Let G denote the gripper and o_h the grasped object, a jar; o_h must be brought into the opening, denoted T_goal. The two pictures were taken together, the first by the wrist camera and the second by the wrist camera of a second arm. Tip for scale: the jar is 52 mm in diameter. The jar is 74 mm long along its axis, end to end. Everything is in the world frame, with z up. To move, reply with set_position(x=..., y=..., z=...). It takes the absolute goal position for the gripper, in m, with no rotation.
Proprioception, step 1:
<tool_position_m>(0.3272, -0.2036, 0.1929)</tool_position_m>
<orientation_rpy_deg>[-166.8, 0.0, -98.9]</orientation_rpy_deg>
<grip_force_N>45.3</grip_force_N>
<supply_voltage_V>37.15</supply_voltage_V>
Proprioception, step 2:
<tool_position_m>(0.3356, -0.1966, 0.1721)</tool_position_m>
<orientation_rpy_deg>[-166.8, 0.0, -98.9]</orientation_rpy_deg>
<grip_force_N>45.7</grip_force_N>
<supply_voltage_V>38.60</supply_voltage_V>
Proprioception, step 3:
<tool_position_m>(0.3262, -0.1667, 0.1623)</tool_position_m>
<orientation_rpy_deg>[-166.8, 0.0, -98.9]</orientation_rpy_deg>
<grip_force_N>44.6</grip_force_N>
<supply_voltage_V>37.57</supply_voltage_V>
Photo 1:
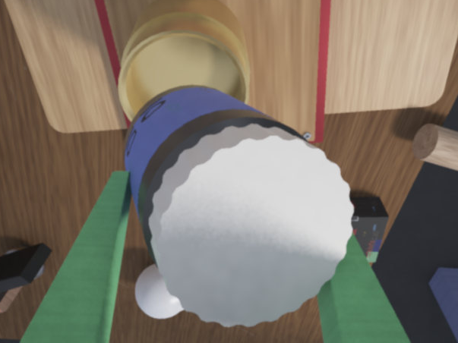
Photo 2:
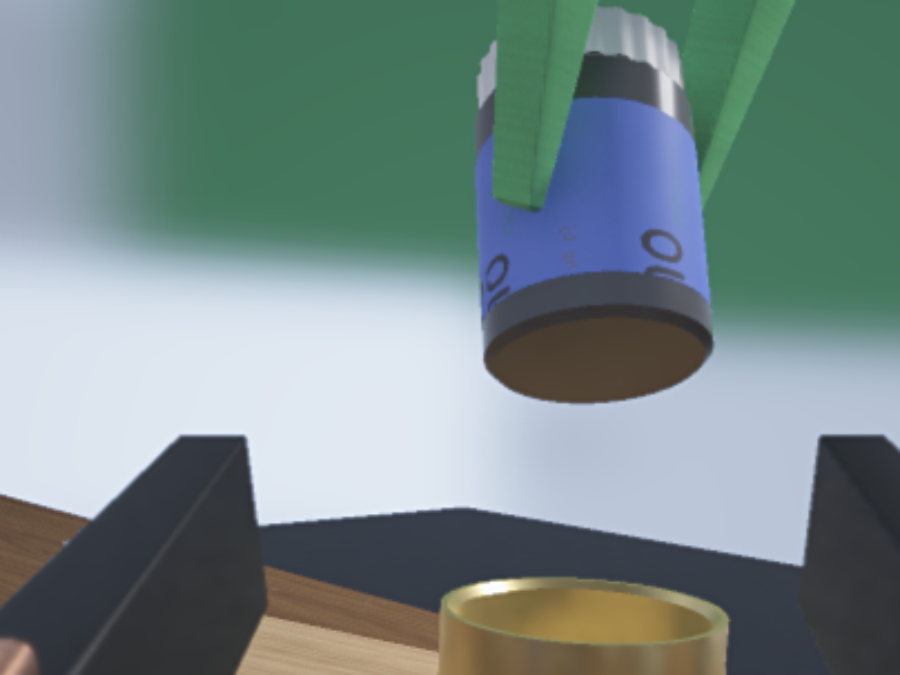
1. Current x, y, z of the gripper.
(0.3262, -0.1667, 0.1623)
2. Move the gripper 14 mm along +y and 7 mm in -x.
set_position(x=0.3192, y=-0.1527, z=0.1623)
